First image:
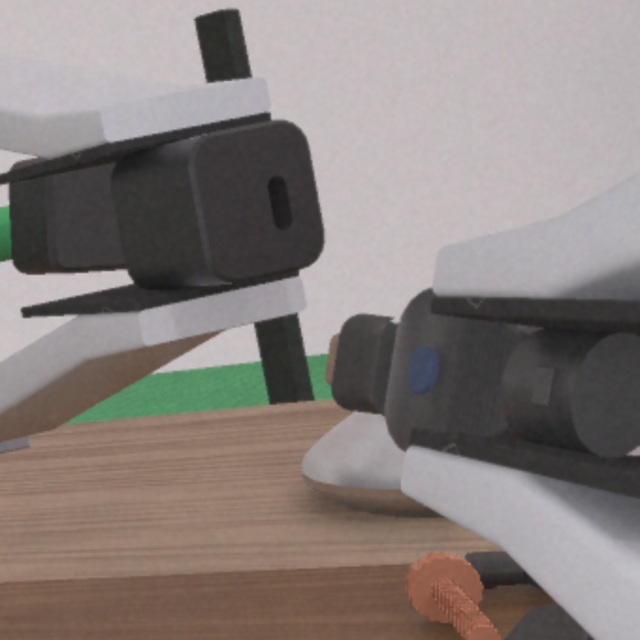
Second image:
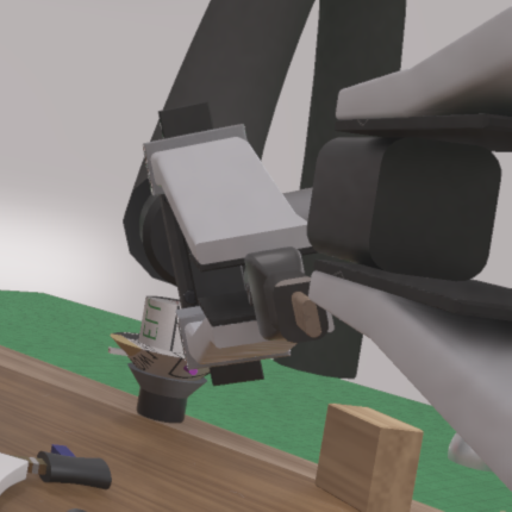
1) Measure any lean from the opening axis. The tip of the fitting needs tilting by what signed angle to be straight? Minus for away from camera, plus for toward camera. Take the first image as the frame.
+13°
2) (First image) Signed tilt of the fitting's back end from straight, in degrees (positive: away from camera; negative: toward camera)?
-13°
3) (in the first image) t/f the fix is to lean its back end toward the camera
false
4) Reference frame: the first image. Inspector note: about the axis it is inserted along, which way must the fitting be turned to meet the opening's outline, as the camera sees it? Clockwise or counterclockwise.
counterclockwise
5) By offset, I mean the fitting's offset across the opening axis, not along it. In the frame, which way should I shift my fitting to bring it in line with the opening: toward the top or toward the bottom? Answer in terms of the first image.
top
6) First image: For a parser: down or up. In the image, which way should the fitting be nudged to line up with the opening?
up
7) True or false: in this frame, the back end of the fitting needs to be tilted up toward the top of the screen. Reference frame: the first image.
True
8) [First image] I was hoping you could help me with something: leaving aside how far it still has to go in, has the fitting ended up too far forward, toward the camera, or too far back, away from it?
back
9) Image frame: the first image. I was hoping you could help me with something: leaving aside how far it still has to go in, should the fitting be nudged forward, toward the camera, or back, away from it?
forward
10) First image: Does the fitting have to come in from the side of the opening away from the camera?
Yes
